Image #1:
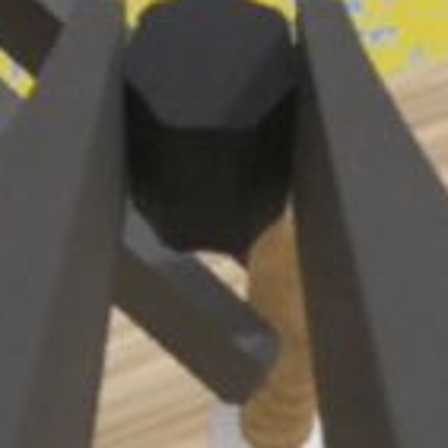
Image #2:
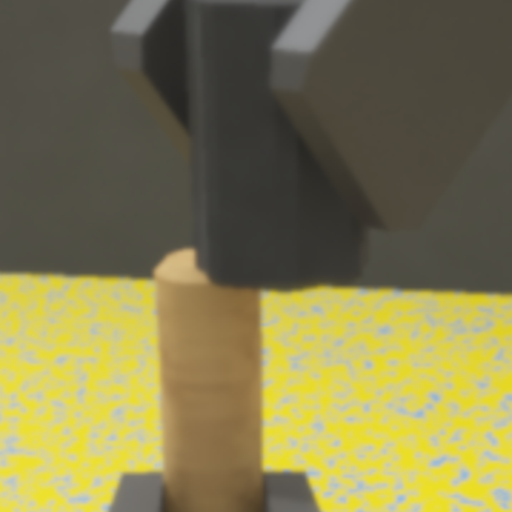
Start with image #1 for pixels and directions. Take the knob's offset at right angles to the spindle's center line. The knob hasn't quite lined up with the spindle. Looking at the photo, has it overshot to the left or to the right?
It has overshot to the left.

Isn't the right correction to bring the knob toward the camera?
No

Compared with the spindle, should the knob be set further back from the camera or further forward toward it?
Further back

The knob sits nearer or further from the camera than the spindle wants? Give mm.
Nearer, 1.0 mm.
